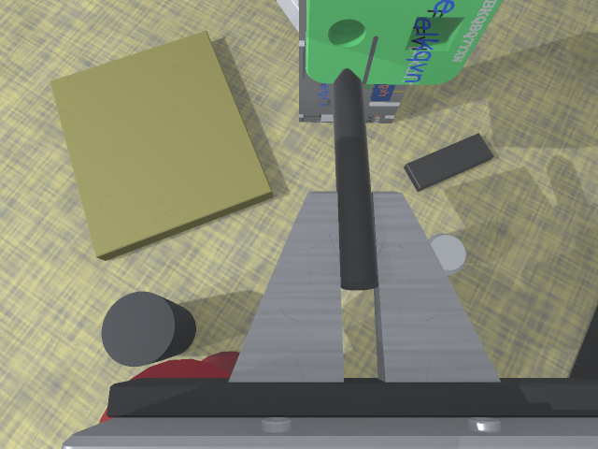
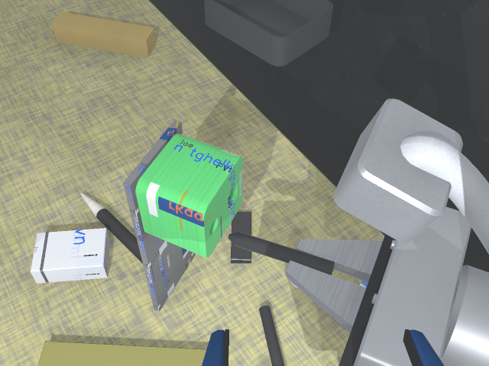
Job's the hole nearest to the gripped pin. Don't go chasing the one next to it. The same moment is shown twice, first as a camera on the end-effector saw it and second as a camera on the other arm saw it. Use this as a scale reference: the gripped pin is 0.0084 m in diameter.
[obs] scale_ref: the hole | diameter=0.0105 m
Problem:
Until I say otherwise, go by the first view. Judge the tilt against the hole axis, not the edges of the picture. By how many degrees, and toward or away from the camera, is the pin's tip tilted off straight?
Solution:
6 degrees, away from the camera.
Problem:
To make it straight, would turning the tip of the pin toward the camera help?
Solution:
Yes
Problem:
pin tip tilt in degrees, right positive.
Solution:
-2
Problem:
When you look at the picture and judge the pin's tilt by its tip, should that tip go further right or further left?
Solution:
The tip should go further right.
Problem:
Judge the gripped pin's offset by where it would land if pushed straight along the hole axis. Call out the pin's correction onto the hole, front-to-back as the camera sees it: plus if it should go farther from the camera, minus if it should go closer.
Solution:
-3.8 mm
